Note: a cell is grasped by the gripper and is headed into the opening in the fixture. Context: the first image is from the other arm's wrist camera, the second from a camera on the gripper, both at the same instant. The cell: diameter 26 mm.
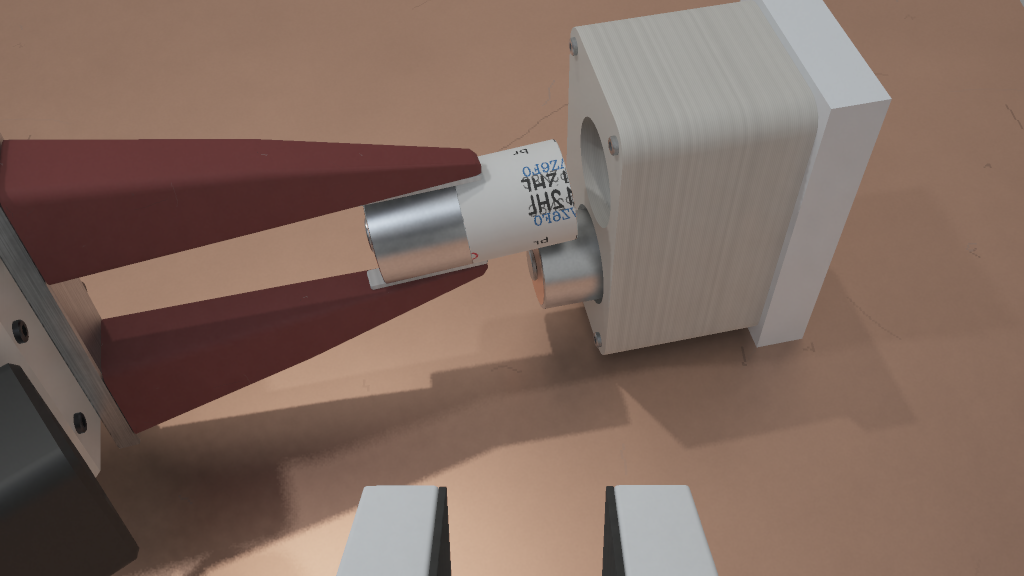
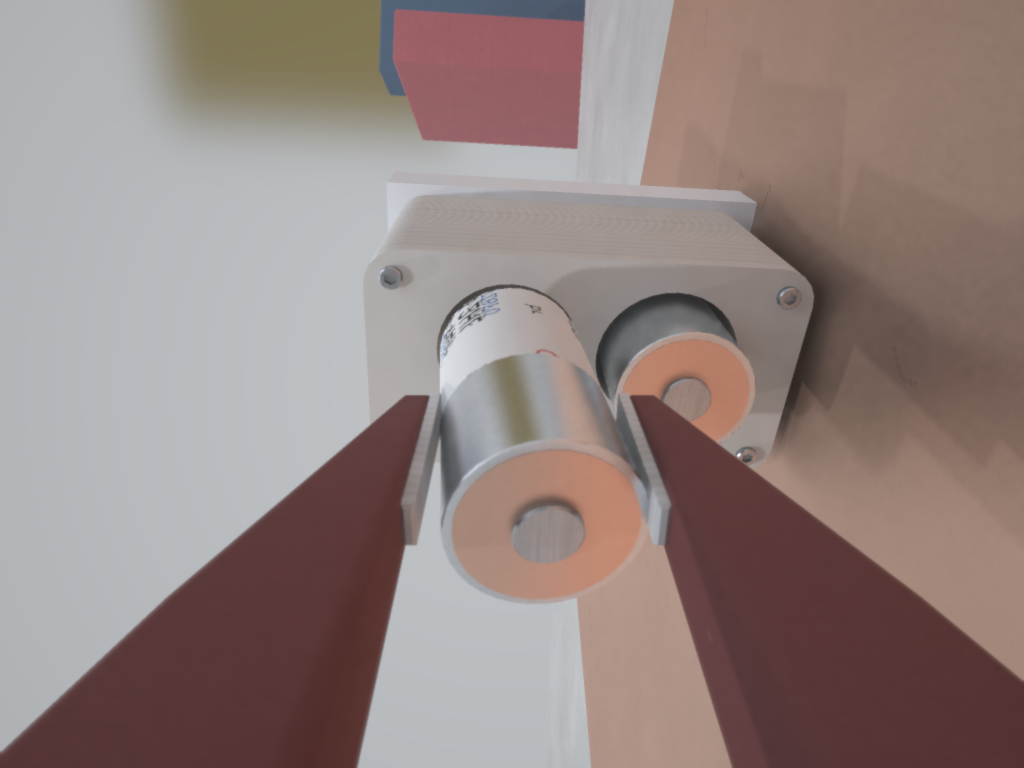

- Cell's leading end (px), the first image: (565, 189)
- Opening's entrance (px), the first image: (594, 172)
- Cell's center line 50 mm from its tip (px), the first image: (373, 234)
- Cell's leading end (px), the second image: (509, 352)
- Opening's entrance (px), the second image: (508, 352)
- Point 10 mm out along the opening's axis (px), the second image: (508, 374)
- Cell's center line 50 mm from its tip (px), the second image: (547, 529)
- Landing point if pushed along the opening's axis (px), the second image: (508, 334)
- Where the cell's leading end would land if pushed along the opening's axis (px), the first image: (598, 183)
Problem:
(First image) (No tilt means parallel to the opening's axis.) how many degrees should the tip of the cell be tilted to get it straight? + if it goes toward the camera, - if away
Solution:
-3.8°
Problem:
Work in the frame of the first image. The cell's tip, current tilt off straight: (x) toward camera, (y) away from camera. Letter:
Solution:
x
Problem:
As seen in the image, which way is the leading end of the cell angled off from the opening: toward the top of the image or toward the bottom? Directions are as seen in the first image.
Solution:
top
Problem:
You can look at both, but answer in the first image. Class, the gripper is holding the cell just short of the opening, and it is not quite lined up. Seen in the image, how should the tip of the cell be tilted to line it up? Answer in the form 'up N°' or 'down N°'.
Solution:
down 3.4°
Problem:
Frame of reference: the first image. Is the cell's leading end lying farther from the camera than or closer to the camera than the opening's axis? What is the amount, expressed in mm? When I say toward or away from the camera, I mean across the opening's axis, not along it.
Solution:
Closer, 2.8 mm
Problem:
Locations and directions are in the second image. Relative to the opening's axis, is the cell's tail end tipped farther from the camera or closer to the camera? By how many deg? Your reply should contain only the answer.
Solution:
Farther, 0.5 degrees
